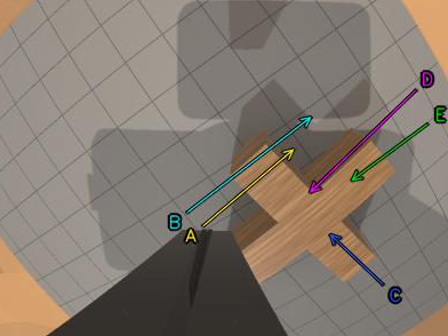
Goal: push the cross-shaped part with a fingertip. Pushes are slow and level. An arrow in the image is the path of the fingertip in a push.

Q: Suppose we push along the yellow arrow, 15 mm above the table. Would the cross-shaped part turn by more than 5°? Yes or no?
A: Yes
